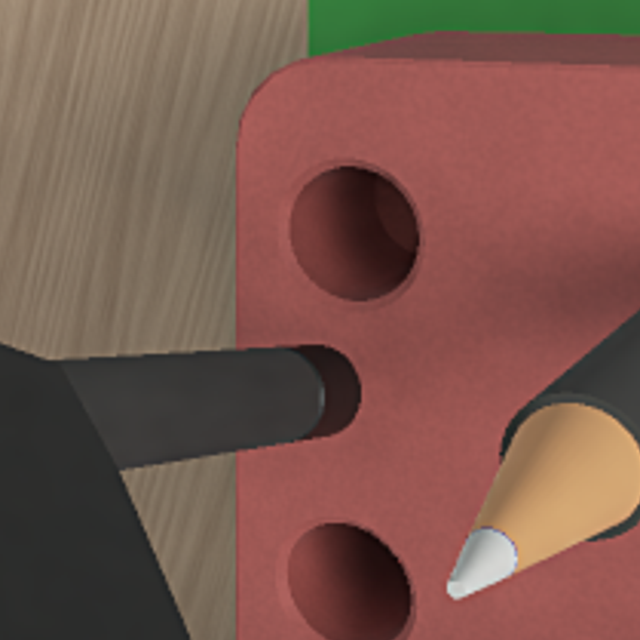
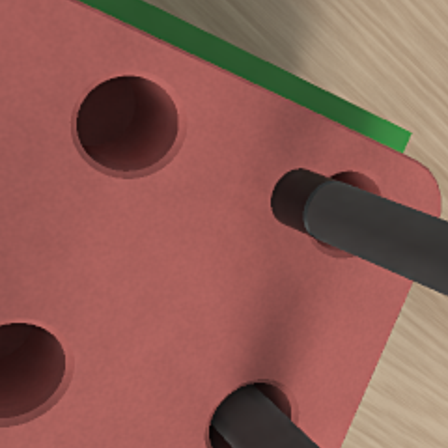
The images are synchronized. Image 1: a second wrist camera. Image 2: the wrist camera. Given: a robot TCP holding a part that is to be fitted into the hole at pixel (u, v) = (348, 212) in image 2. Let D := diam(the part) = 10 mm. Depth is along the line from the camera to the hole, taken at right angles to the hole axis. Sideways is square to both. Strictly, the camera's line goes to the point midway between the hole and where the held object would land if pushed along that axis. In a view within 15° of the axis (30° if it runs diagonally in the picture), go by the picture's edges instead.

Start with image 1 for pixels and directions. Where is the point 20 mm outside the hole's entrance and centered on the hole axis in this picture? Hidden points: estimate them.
[269, 271]

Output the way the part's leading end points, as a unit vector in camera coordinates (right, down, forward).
[0.62, 0.05, 0.78]

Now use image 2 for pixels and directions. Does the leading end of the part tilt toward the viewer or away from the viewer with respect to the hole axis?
Toward

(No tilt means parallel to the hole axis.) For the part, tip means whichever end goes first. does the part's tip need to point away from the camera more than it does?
yes

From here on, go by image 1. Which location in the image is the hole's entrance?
[348, 235]

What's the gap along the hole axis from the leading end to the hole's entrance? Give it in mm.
8.1 mm

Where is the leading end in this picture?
[322, 390]

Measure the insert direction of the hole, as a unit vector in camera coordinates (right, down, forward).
[0.60, -0.16, 0.78]

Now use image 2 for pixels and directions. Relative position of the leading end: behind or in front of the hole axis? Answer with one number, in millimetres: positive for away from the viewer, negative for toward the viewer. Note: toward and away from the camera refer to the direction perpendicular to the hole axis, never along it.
-15.4

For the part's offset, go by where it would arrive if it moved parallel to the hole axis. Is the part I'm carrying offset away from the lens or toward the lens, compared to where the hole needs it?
It's offset toward the lens.

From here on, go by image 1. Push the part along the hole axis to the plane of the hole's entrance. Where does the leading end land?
[352, 371]

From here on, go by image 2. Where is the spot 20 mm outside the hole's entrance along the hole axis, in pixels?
[402, 238]

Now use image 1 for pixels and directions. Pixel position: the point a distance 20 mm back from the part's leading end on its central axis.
[233, 400]

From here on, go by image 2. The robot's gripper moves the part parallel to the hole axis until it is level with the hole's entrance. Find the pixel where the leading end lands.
[274, 186]

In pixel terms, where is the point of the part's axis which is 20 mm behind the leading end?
[368, 226]

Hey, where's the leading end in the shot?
[293, 195]
